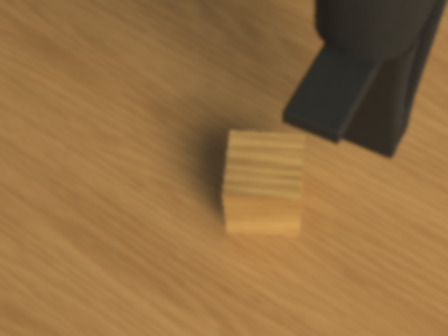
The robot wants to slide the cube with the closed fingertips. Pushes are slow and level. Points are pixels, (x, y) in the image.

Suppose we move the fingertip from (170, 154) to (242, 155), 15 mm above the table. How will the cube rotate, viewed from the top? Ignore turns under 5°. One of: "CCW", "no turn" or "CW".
CW
